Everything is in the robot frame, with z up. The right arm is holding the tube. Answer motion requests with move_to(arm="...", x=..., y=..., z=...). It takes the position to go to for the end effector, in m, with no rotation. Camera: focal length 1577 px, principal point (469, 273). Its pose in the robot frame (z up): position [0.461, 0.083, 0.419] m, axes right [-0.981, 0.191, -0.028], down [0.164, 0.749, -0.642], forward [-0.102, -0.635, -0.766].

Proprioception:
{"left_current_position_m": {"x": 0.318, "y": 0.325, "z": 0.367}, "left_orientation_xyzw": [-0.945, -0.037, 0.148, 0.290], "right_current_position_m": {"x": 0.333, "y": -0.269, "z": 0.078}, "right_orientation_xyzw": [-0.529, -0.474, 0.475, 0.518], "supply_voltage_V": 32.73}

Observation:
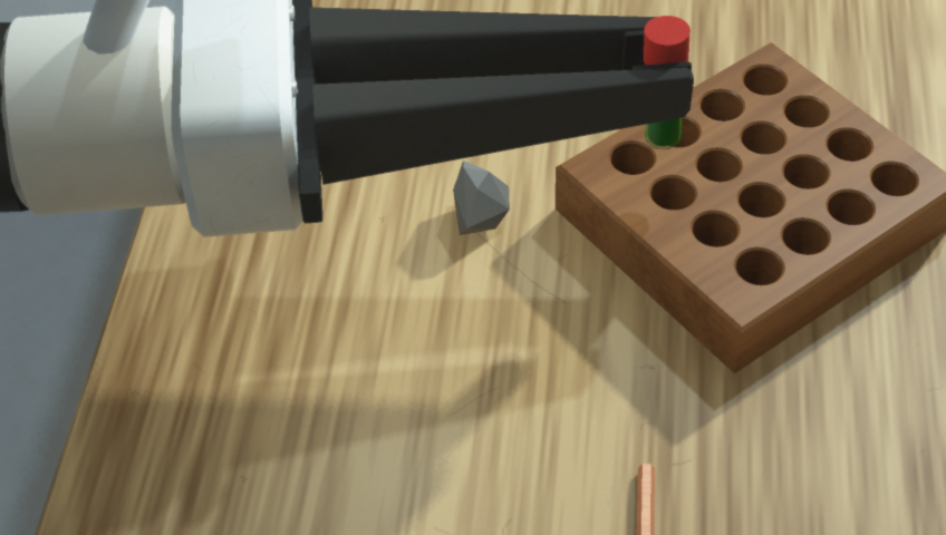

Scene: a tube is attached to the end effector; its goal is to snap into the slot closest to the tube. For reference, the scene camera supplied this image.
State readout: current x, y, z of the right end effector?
{"x": 0.333, "y": -0.269, "z": 0.078}
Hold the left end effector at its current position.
move_to(arm="left", x=0.318, y=0.325, z=0.367)
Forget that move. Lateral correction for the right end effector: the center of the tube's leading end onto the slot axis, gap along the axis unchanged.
move_to(arm="right", x=0.328, y=-0.267, z=0.078)
